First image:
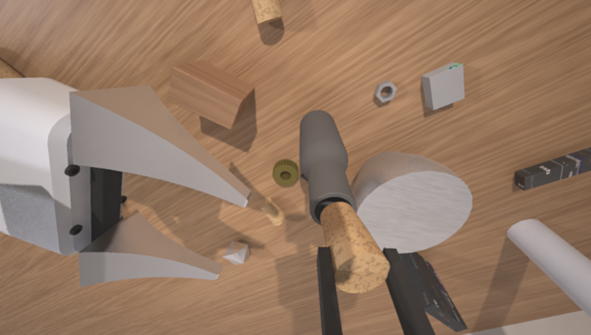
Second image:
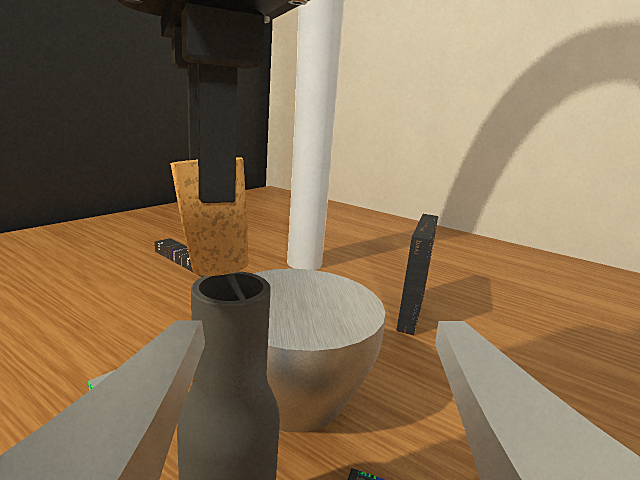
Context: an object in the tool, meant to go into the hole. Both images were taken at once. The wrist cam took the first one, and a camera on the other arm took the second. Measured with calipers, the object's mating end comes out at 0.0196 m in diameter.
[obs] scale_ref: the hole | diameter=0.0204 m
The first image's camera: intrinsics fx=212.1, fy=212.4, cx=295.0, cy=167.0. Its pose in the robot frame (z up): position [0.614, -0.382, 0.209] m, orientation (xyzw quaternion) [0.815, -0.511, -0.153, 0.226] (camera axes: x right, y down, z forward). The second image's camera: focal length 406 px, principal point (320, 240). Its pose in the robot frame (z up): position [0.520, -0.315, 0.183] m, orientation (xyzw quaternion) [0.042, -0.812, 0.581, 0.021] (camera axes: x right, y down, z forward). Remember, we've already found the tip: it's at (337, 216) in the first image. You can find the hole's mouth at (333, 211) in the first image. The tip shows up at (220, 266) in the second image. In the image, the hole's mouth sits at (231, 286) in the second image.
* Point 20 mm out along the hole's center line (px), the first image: (339, 242)
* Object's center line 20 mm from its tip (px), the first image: (350, 246)
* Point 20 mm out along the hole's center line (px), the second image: (232, 227)
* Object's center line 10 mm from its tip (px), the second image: (217, 235)
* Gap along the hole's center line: 6.9 mm
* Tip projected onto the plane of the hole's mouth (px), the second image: (220, 286)
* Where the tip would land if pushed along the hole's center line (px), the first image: (335, 206)
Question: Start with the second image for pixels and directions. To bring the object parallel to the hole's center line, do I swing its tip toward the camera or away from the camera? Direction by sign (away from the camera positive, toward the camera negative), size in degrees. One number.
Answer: +6
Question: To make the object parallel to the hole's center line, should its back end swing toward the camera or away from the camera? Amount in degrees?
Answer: 6° toward
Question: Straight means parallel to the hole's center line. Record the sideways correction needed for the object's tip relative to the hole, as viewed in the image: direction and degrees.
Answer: Left, 7°
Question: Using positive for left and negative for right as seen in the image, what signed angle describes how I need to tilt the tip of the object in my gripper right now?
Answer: 7°
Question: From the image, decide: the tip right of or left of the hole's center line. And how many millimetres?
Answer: 3.4 mm left
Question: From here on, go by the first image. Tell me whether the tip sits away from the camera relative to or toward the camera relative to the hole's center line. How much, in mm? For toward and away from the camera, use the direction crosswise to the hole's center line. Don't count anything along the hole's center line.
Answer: 3.0 mm toward
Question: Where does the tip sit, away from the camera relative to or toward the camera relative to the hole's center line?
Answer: Toward
